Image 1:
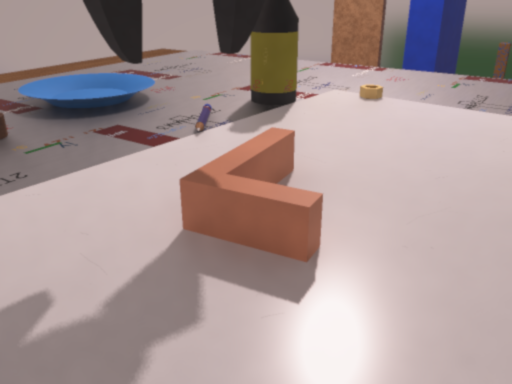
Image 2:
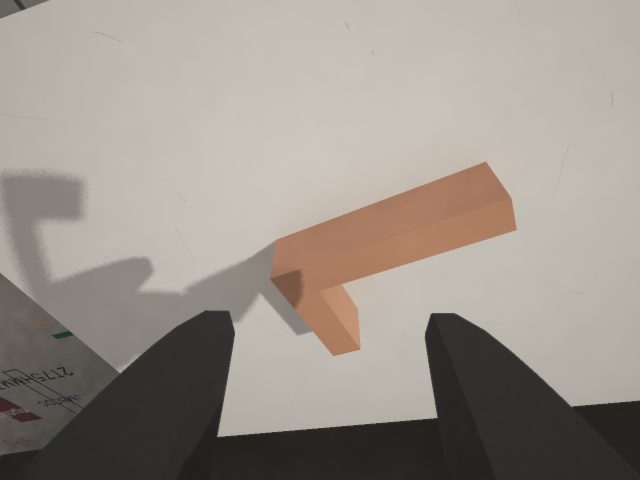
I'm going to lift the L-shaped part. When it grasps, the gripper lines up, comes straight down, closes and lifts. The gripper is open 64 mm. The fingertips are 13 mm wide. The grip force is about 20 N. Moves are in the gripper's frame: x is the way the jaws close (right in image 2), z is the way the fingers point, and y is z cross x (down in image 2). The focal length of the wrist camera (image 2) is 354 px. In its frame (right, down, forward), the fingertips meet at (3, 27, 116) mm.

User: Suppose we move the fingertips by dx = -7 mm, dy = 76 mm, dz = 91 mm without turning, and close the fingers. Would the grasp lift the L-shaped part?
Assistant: Yes.

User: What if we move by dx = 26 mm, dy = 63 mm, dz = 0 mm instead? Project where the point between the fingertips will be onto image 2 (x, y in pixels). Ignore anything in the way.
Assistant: (387, 411)

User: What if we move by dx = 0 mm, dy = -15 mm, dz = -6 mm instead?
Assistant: (329, 306)

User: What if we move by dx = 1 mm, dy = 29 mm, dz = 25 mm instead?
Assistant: (330, 316)

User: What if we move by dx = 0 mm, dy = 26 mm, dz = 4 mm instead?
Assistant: (328, 356)
